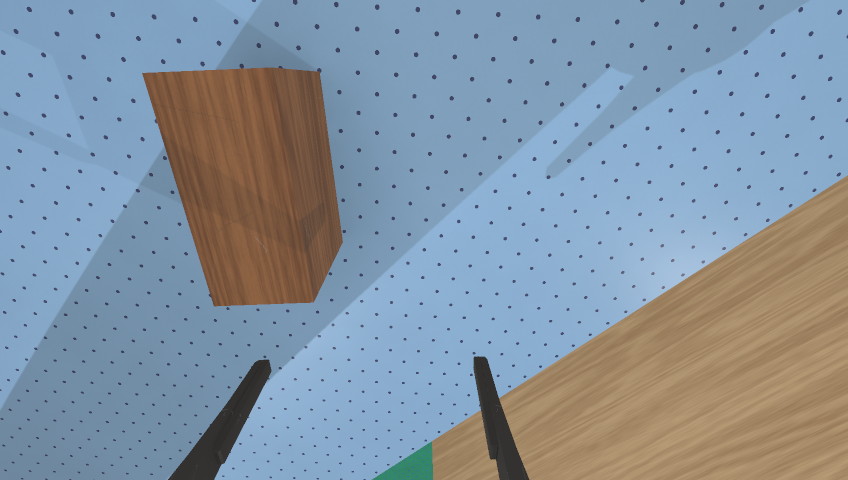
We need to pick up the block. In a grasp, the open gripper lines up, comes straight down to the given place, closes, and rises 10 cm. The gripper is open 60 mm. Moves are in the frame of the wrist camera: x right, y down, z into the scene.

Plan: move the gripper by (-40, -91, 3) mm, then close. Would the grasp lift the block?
No.

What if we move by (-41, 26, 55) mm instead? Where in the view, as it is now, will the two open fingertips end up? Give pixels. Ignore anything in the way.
(229, 380) and (364, 378)
